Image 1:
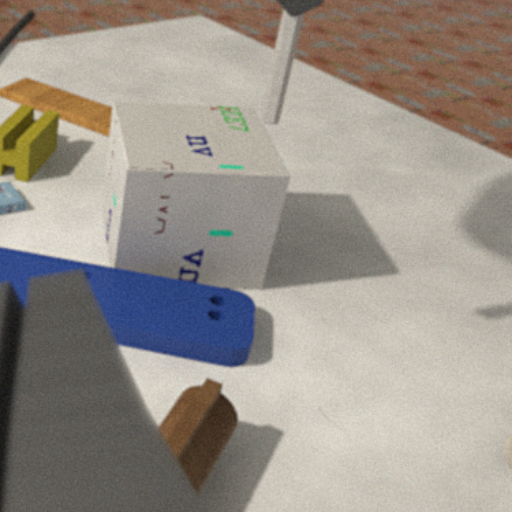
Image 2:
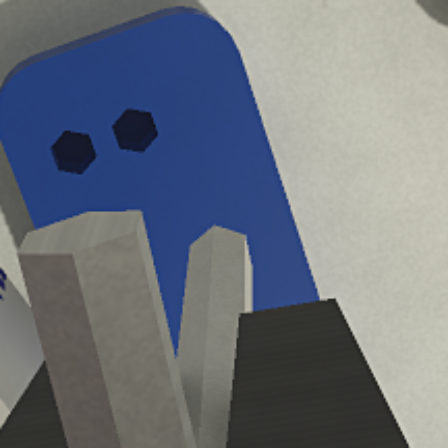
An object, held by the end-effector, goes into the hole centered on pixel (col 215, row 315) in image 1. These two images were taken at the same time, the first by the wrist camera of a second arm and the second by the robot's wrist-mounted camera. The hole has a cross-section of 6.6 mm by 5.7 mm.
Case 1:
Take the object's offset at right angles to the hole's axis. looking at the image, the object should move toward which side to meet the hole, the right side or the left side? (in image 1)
the left side

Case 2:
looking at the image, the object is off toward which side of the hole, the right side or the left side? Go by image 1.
the right side

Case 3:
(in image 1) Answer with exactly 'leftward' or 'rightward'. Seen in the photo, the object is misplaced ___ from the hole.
rightward

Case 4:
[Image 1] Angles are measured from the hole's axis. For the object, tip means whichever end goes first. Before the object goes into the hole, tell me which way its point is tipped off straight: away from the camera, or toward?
Toward

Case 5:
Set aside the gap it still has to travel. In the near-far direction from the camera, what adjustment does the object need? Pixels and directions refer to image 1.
Move it farther from the camera.

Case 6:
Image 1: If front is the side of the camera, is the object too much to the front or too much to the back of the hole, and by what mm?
Too much to the front, 3.6 mm.
